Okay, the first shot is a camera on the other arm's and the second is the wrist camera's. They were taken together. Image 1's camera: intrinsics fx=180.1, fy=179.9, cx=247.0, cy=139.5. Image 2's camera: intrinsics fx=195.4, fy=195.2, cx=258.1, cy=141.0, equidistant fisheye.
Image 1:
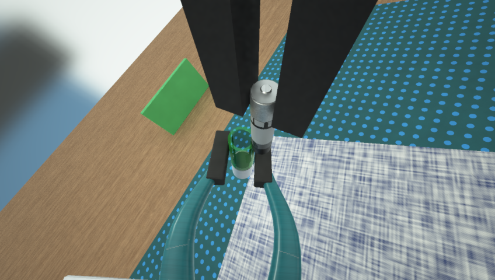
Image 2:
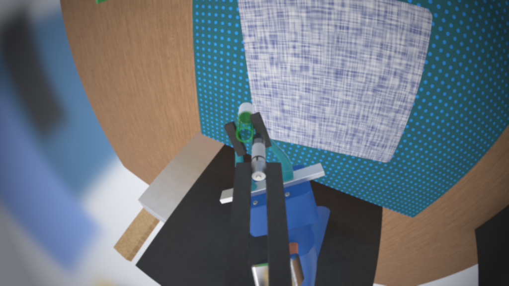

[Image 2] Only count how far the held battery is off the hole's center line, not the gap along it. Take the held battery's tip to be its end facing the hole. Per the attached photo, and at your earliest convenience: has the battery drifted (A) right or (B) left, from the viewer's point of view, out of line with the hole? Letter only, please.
A
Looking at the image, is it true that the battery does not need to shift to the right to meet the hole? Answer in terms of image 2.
Yes
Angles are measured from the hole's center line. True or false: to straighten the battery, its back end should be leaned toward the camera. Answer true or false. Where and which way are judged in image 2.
true
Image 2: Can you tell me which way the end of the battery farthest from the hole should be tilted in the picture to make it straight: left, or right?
Right
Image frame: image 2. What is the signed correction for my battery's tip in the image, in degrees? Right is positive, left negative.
-1.5°
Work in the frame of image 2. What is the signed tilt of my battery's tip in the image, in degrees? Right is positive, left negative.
1.5°
